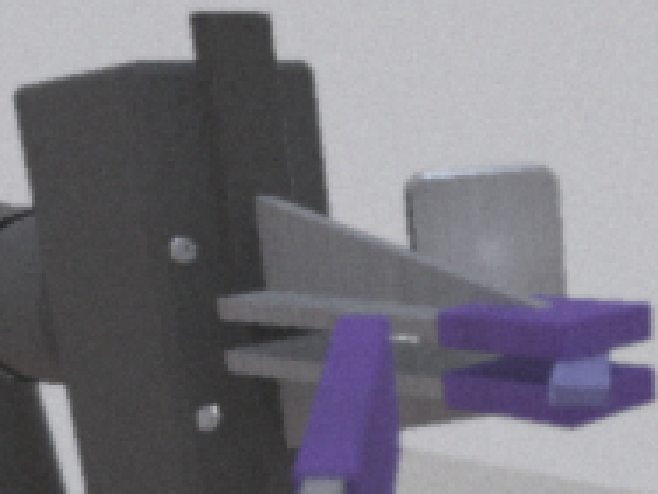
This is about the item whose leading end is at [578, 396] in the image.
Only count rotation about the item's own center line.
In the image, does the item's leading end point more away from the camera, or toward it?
Toward
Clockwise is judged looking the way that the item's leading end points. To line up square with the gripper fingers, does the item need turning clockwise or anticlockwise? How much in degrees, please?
Clockwise, 6°
